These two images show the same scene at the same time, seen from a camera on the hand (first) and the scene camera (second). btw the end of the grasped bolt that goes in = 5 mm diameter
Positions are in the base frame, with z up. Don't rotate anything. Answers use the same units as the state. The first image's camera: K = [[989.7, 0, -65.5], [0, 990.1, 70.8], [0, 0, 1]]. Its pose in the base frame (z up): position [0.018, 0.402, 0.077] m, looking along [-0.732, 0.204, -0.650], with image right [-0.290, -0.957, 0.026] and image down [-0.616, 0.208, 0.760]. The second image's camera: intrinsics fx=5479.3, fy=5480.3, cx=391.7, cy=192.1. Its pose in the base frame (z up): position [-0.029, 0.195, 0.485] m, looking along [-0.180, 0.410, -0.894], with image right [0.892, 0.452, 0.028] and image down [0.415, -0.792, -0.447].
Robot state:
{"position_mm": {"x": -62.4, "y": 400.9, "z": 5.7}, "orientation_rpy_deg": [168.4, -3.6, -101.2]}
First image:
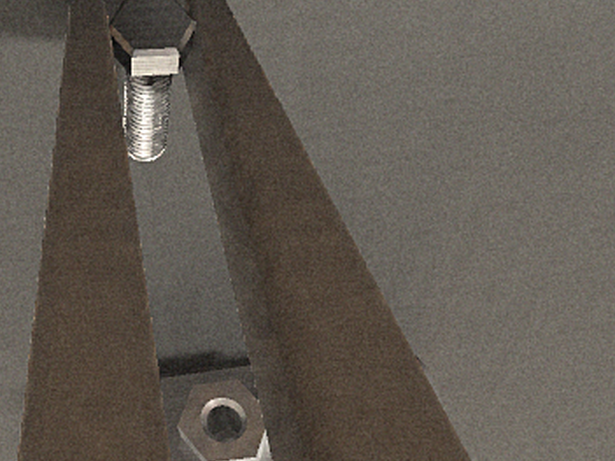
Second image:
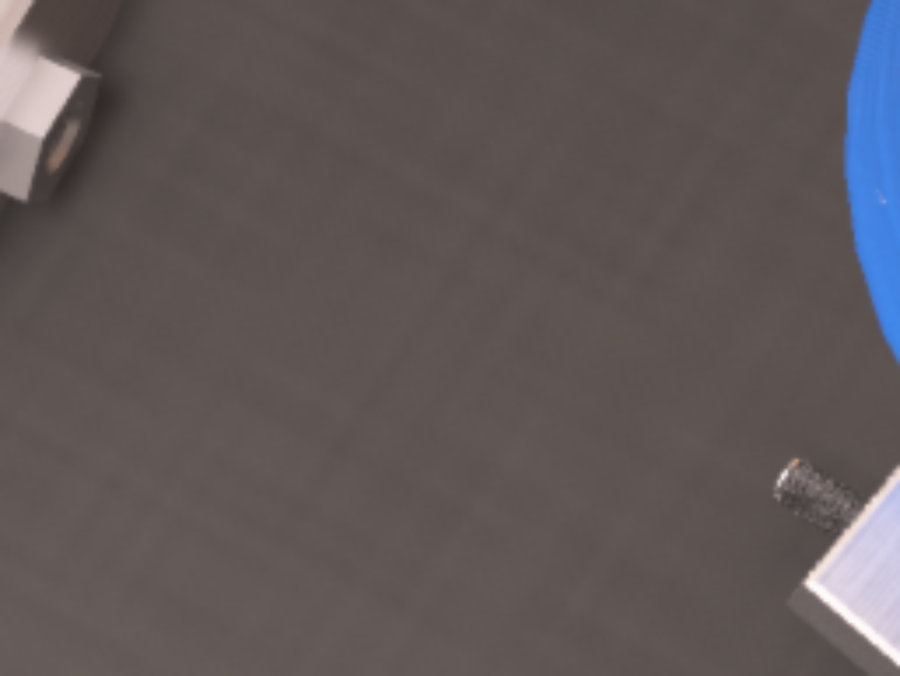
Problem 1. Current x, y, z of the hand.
{"x": -62.4, "y": 400.9, "z": 5.7}

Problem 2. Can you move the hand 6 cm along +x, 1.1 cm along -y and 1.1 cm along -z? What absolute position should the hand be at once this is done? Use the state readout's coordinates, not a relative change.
{"x": -2.4, "y": 389.9, "z": -5.3}
